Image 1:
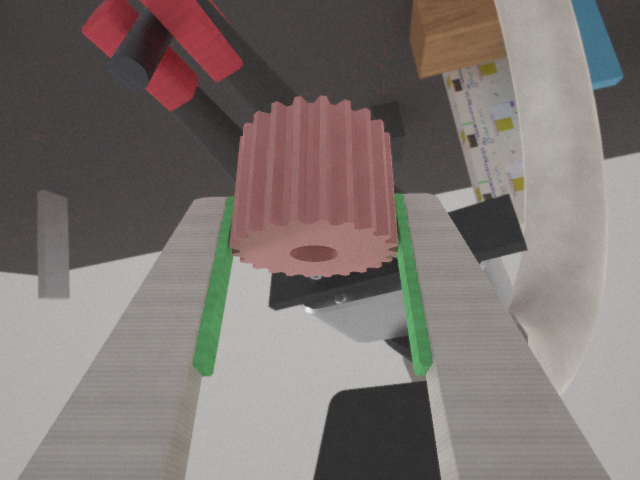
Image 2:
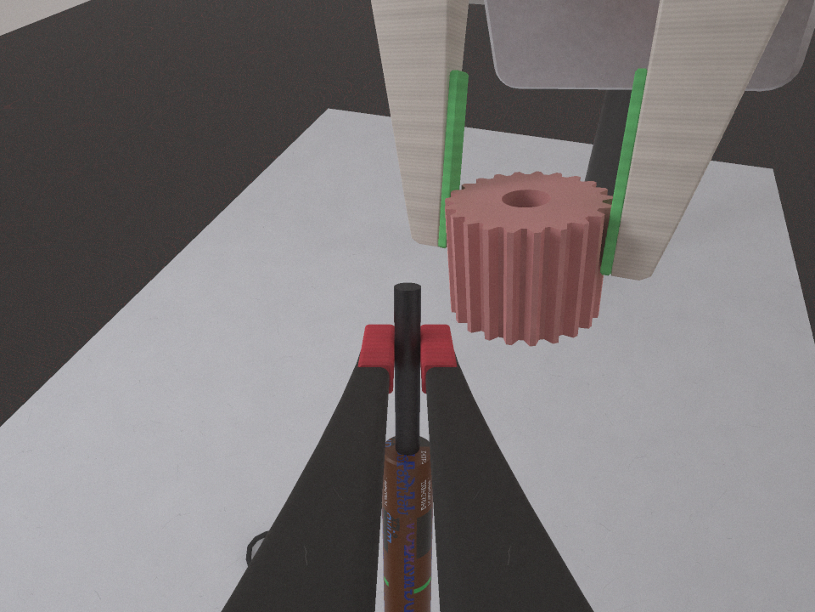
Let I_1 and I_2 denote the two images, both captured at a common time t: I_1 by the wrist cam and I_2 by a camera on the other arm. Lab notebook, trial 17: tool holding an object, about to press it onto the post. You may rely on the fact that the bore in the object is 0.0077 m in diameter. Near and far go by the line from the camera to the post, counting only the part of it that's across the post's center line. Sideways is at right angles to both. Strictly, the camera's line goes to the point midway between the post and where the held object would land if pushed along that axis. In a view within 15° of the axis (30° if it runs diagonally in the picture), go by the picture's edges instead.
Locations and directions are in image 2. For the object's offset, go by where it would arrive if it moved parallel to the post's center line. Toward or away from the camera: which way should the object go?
Away from the camera

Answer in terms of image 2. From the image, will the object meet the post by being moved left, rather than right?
Yes

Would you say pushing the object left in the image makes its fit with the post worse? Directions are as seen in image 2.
No

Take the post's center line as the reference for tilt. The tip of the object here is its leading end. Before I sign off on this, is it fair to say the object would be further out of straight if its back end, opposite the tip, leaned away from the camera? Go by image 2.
No

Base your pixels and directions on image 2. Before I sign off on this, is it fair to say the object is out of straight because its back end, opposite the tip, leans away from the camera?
No

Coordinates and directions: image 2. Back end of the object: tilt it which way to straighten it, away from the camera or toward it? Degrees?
Away from the camera, 13°

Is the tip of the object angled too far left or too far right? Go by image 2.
Too far right
